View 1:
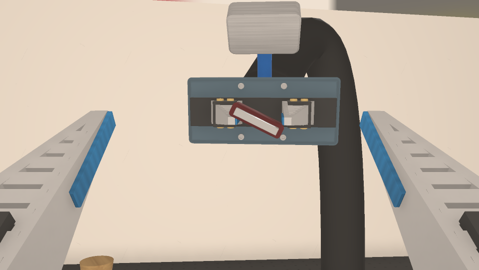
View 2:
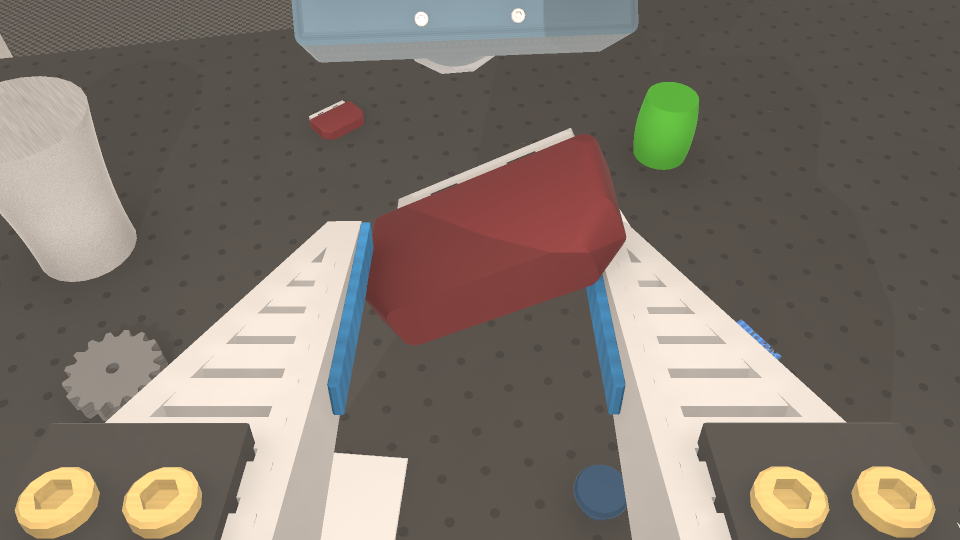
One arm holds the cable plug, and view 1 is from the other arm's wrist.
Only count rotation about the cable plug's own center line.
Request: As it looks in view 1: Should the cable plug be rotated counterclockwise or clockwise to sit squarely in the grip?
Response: counterclockwise

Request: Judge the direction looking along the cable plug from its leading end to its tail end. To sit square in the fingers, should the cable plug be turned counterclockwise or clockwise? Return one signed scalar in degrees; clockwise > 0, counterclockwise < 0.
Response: -26

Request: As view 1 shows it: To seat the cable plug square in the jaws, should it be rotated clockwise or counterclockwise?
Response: counterclockwise

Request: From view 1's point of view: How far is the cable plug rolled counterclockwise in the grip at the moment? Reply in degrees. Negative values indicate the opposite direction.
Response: -26
